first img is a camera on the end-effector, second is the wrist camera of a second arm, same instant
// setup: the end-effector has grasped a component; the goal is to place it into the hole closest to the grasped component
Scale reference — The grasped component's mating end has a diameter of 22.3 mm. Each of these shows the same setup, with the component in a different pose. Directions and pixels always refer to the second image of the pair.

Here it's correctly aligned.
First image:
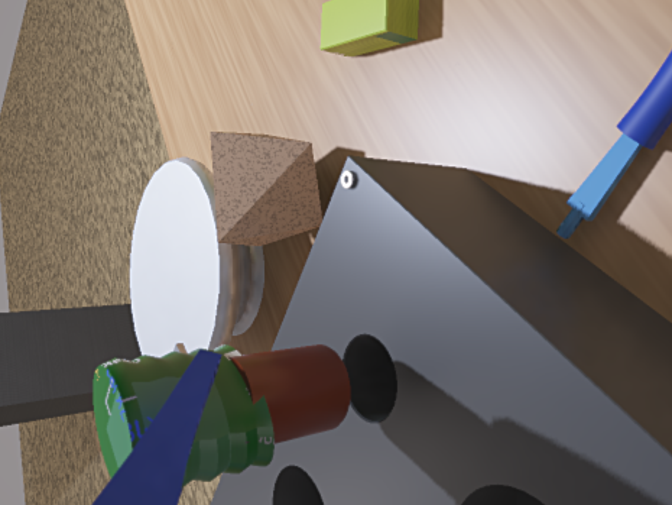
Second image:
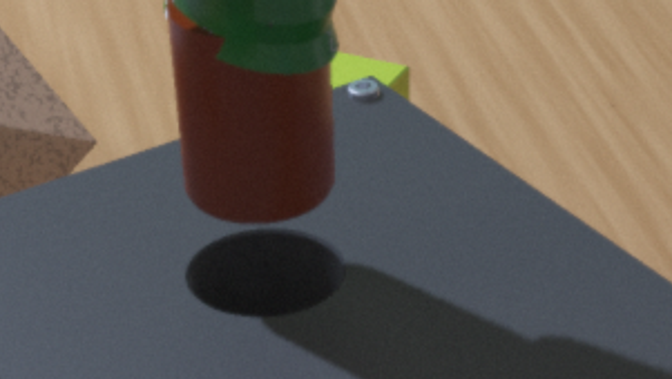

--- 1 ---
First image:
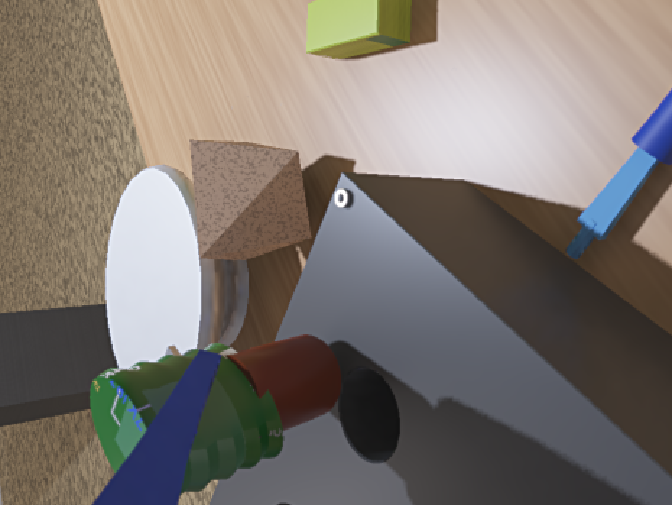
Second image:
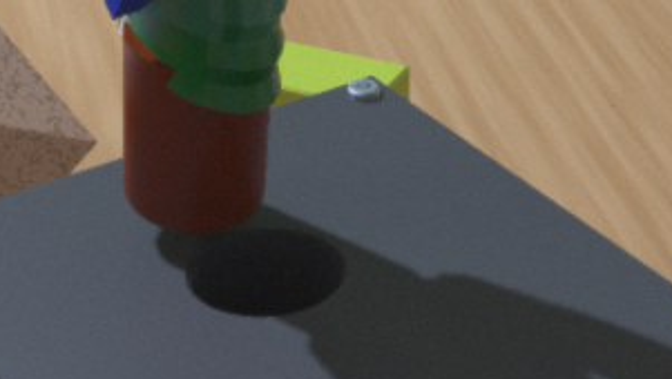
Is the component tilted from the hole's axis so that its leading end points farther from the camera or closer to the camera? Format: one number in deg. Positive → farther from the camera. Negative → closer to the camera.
6.4
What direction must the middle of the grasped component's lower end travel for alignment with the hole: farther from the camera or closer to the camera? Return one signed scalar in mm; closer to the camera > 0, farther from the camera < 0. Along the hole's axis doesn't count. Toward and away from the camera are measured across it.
15.4
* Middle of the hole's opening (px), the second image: (265, 271)
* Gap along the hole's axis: 5.6 mm

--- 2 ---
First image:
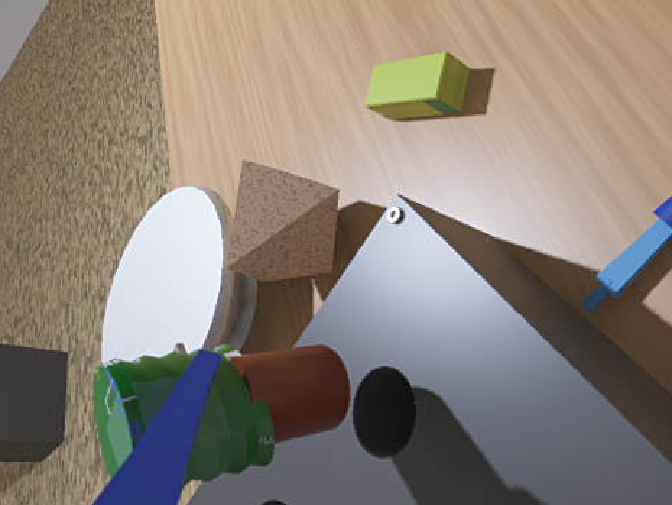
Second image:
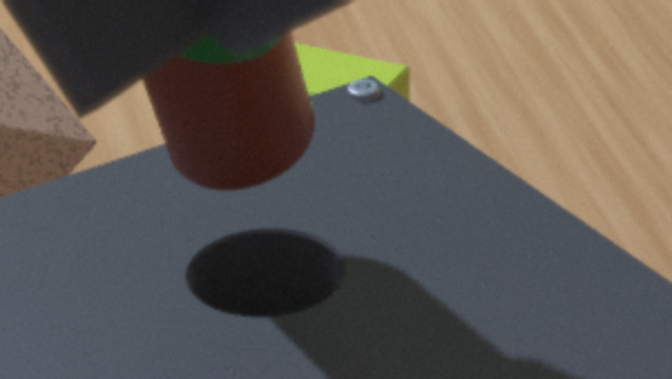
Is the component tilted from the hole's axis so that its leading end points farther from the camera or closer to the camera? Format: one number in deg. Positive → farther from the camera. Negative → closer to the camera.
10.7
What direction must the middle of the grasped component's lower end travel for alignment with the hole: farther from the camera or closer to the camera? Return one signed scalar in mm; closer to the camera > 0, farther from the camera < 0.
6.1
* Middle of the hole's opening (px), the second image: (265, 271)
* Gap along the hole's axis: 19.1 mm

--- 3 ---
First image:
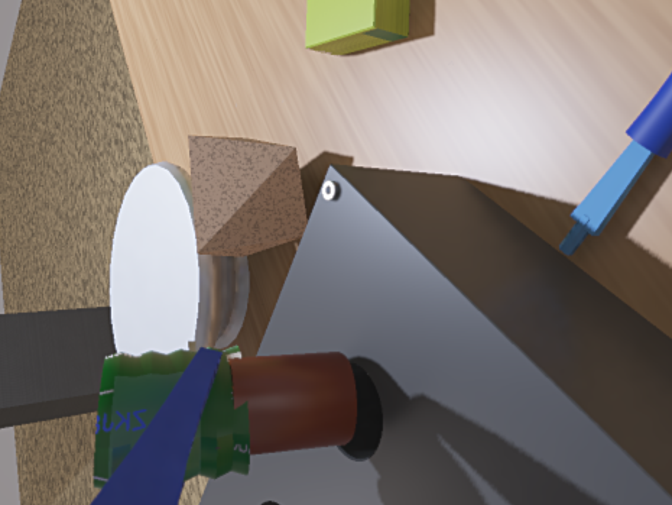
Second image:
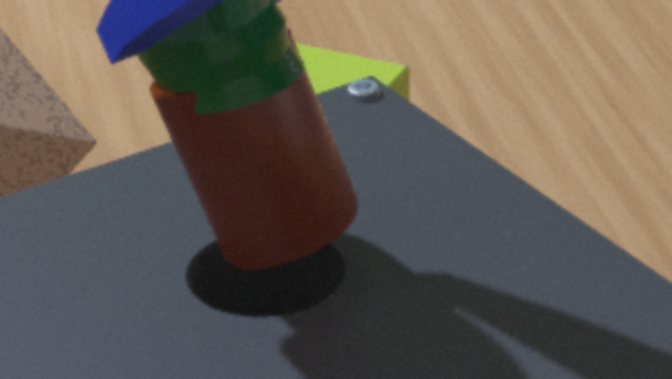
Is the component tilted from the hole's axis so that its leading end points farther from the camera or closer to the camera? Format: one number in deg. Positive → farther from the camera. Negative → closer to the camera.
-10.0
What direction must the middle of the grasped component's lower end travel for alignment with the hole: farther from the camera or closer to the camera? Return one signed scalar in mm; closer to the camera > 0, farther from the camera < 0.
3.1
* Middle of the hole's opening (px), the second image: (265, 271)
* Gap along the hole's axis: 4.6 mm
